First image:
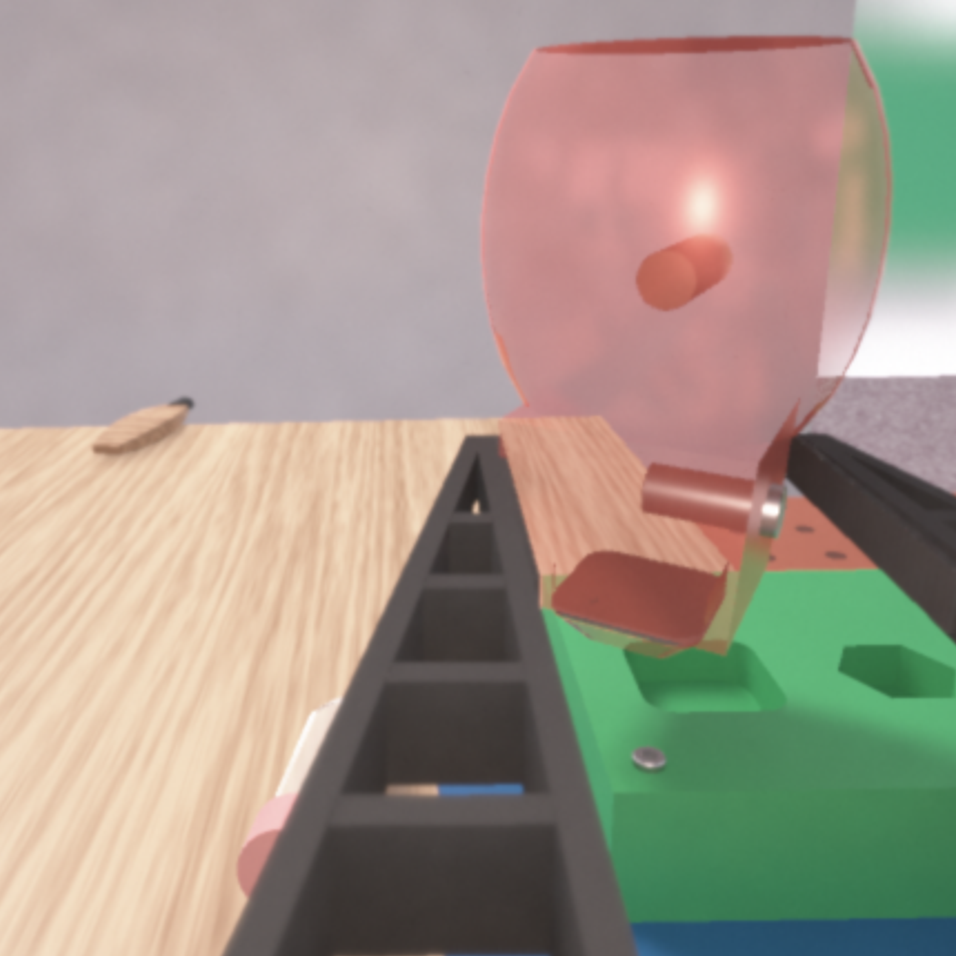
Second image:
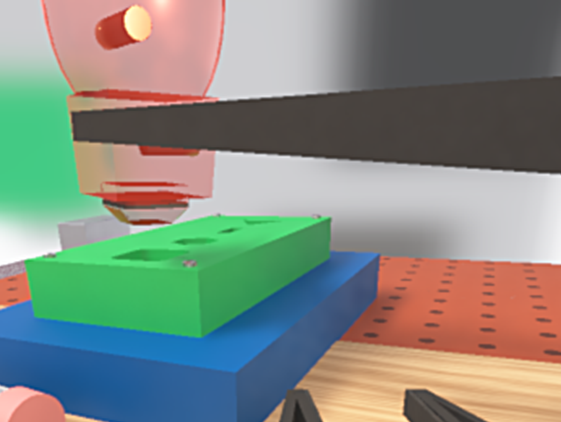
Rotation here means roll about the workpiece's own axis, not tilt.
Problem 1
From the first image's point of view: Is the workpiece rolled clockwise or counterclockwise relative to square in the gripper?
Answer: Clockwise
